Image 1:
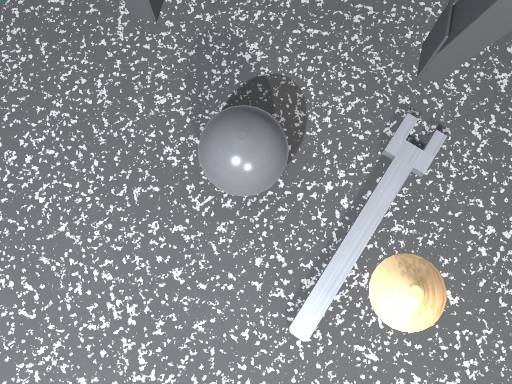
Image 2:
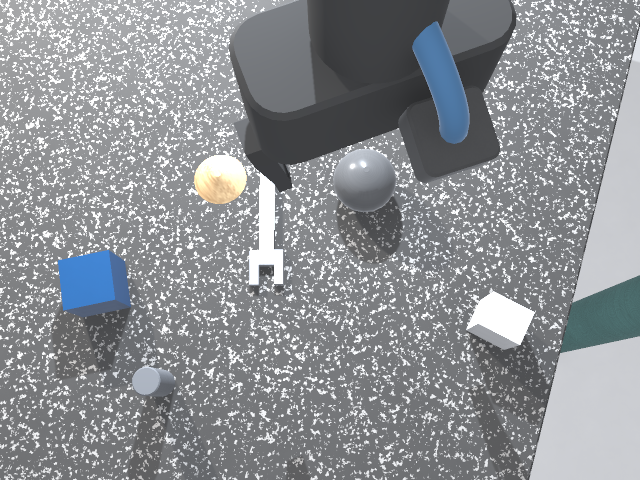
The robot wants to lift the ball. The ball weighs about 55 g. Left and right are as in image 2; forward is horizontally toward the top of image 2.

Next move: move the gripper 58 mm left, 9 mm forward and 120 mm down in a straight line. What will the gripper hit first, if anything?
The ball
